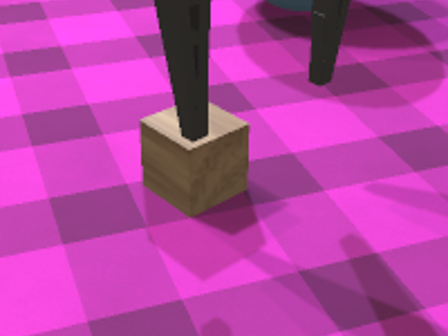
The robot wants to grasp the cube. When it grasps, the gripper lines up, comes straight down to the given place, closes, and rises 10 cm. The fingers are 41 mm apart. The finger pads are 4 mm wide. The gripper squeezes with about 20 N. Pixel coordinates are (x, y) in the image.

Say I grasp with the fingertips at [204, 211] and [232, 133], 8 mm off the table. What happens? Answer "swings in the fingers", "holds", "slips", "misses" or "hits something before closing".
slips
